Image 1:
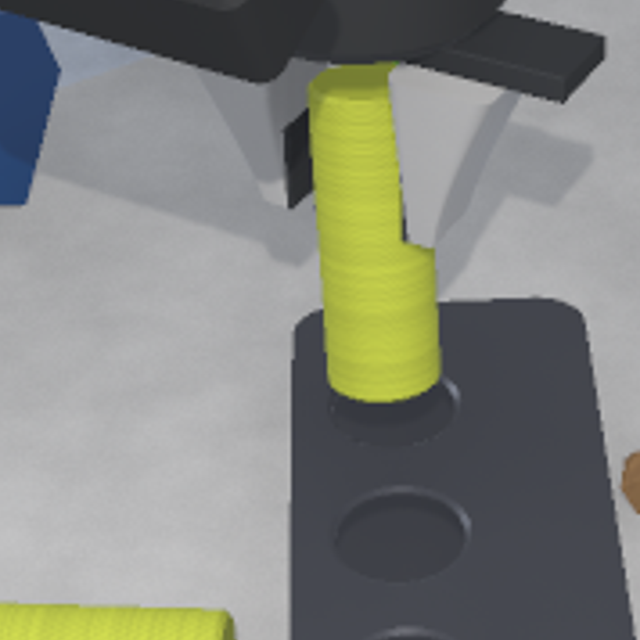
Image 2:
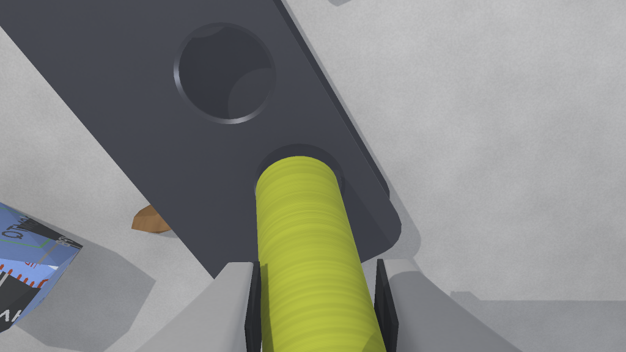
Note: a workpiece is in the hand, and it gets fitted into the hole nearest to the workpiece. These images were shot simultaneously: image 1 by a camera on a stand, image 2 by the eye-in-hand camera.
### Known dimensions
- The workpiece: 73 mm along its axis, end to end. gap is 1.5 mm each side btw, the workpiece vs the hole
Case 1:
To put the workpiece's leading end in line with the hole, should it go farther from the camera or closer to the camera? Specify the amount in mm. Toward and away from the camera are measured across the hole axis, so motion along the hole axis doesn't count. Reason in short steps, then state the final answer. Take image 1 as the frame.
Image 1: tip at (384, 378), hole at (394, 404)
Image 2: tip at (296, 188), hole at (299, 186)
Let g be the gap along the axis, d the offset away from image 1's camera, and s the offset to the right in image 1
s ≈ -1.9 mm
In image 1 it looks 6.1 mm out along the axis: 0.77 g + 0.64 d = 6.1
In image 2 it looks -0.9 mm across the axis (right is positive): 0.53 d - 0.85 s = -0.9
Solving: g = 11.9 mm, d = -4.7 mm
So: 4.7 mm farther
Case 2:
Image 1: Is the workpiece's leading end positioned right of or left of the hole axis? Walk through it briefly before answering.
Tip at (384, 378), hole at (394, 404)
Gap along the axis ≈ 12.0 mm
Pushed straight in, it lands at (386, 418)
Its miss has a component of 8.3 px left
Scale that way ≈ 4.29 px/mm
Offset = 8.3 / 4.29 = 1.9 mm
So: left
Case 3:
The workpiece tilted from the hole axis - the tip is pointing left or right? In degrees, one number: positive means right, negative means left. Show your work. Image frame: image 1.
Tip at (384, 378)
50 mm back along its center line: (372, 177)
If it were straight, that would be at (376, 198)
The difference has a component of 2.5 px left
At about 4.61 px/mm, that's 2.5 / 4.61 = 0.5 mm
Its back end leans asin(0.5 / 50) = 1° that way, so its tip points right
So: +1
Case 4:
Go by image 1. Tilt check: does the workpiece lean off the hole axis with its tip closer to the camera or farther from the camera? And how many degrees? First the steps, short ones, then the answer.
If it were straight, the workpiece would be seen about 51° from end-on
It's seen about 62° from end-on
Its back end leans 62 - 51 = 11° farther from the camera, so its tip points closer to the camera
So: 11° closer
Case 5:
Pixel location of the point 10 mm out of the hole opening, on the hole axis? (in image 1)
(392, 371)
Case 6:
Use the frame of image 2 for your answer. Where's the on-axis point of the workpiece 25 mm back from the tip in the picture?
(305, 242)
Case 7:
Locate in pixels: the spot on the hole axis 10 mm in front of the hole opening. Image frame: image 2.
(299, 200)
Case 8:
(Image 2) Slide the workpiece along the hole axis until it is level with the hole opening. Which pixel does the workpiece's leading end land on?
(297, 172)
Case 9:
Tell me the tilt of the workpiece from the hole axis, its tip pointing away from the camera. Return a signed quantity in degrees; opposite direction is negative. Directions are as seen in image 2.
-9
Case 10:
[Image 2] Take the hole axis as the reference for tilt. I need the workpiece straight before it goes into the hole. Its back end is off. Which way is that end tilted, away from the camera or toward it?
Away from the camera.
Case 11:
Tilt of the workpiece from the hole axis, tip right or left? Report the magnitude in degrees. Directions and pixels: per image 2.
6° left
